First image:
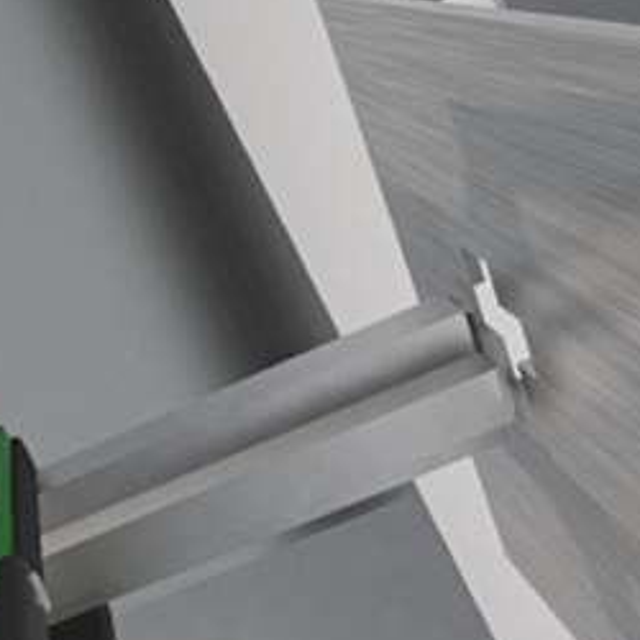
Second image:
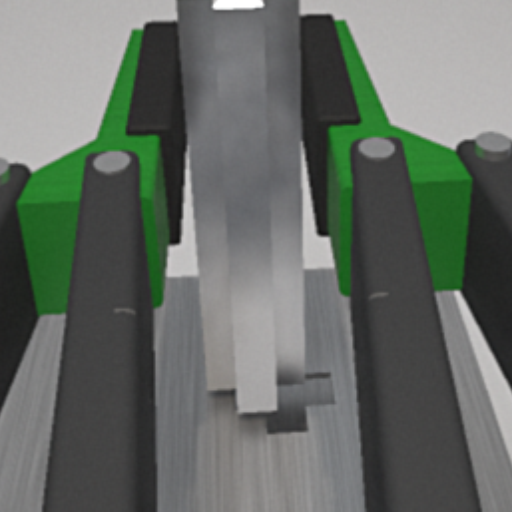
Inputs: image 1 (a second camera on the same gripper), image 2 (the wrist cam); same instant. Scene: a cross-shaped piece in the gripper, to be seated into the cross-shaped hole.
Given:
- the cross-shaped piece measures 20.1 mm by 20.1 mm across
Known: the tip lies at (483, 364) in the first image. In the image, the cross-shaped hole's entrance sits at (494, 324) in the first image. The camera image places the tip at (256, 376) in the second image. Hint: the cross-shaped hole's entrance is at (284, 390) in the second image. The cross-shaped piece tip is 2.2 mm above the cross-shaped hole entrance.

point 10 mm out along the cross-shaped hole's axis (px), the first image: (419, 357)
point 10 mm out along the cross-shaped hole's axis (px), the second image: (283, 356)
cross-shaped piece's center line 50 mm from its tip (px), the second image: (246, 179)
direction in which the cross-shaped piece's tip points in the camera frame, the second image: [0.02, 0.90, 0.43]
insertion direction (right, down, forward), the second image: [0.02, 0.89, 0.45]
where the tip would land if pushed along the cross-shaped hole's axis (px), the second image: (256, 384)
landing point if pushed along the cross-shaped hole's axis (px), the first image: (499, 357)
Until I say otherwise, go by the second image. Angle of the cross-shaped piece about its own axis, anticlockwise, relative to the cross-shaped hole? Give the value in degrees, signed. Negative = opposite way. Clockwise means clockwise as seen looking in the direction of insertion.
0
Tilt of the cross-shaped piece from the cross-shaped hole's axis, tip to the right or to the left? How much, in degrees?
0 deg
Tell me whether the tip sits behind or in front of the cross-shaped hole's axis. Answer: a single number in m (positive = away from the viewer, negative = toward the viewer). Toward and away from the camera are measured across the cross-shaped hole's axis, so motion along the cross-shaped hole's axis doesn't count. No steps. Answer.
0.0021
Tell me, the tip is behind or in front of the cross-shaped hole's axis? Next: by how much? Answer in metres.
behind, 0.0021 m
